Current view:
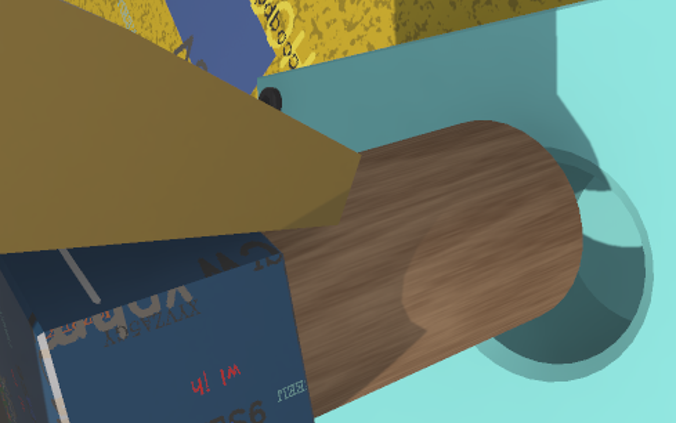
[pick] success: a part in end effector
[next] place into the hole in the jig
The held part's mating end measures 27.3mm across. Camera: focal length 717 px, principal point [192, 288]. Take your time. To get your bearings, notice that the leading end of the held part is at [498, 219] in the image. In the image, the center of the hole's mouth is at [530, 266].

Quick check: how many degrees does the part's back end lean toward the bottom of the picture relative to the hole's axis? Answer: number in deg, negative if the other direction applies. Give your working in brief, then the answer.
Leading end at [498, 219]
50 mm back along its center line: [166, 340]
If it were straight, that would be at [167, 273]
The difference has a component of 65.9 px toward the bottom of the picture
At about 9.65 px/mm, that's 65.9 / 9.65 = 6.8 mm
Its back end leans asin(6.8 / 50) = 8° that way, so its leading end points toward the top of the picture
Final answer: 8
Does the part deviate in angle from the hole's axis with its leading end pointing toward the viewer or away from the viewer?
Toward
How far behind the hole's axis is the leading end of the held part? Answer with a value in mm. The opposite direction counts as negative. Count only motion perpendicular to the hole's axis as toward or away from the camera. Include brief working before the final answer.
Leading end at [498, 219], hole at [530, 266]
Gap along the axis ≈ 3.0 mm
Pushed straight in, it lands at [512, 217]
Its miss has a component of 7.8 px away from the viewer
Scale that way ≈ 6.54 px/mm
Offset = 7.8 / 6.54 = 1.2 mm
Final answer: 1.2
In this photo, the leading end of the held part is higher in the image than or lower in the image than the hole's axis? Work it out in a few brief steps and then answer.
Leading end at [498, 219], hole at [530, 266]
Gap along the axis ≈ 3.0 mm
Pushed straight in, it lands at [512, 217]
Its miss has a component of 51.4 px toward the top of the picture
Scale that way ≈ 7.42 px/mm
Offset = 51.4 / 7.42 = 6.9 mm
Final answer: Higher
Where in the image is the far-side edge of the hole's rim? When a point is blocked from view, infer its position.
[450, 278]
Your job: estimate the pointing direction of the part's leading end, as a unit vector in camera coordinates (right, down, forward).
[0.87, -0.30, 0.39]
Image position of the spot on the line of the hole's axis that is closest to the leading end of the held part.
[516, 269]
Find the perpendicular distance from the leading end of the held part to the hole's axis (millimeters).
7.0 mm
